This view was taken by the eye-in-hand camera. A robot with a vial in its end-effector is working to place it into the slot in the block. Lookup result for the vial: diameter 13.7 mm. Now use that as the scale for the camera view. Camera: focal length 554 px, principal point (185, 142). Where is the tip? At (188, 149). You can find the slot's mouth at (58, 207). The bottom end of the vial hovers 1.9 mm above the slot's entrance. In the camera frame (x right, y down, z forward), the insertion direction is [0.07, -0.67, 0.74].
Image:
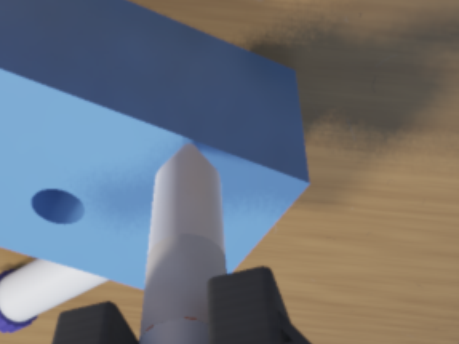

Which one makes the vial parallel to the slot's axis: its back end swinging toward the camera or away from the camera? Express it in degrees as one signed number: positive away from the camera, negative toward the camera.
9
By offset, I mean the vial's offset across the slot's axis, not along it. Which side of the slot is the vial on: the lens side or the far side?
the lens side
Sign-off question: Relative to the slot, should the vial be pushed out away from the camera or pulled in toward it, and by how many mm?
Out away from the camera, 32.0 mm
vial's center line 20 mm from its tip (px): (187, 207)
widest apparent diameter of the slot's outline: 55 px
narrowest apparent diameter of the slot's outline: 34 px
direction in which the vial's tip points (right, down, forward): [0.02, -0.56, 0.83]
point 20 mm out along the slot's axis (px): (37, 271)
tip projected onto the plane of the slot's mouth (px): (189, 143)
